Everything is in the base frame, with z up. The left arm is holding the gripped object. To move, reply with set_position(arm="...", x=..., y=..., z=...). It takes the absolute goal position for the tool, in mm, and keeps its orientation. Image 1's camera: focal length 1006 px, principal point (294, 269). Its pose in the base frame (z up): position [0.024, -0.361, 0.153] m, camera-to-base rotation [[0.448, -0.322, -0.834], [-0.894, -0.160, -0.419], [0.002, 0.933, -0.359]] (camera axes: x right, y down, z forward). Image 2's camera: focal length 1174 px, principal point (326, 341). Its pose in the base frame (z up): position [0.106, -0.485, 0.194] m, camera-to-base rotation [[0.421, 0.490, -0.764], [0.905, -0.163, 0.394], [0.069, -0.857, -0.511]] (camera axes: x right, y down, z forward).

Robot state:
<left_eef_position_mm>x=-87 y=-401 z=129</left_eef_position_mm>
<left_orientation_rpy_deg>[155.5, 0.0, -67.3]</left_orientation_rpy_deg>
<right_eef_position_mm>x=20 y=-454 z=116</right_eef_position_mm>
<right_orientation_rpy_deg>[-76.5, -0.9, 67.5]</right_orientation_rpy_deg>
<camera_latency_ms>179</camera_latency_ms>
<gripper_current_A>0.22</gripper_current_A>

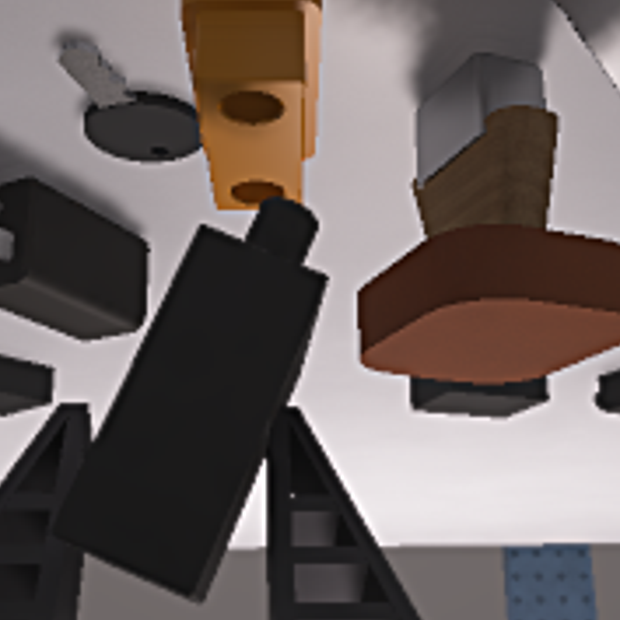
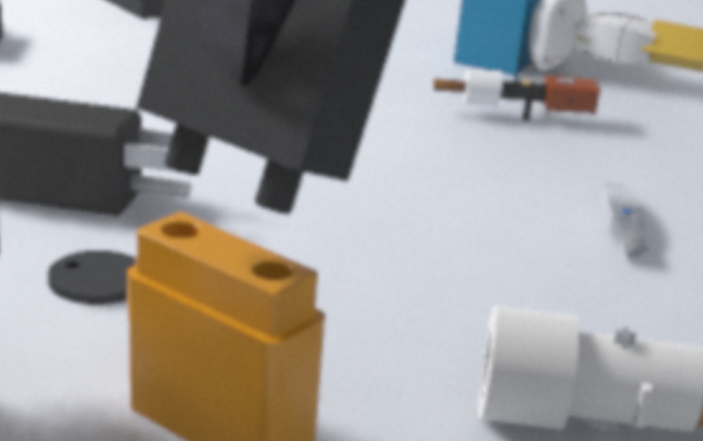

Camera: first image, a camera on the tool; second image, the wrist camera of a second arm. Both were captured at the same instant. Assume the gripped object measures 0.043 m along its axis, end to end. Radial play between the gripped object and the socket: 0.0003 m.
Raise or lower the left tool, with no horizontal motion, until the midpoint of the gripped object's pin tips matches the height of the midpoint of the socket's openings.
set_position(arm="left", x=-87, y=-401, z=114)
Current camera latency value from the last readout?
179 ms
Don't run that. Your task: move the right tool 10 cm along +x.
set_position(arm="right", x=120, y=-454, z=116)
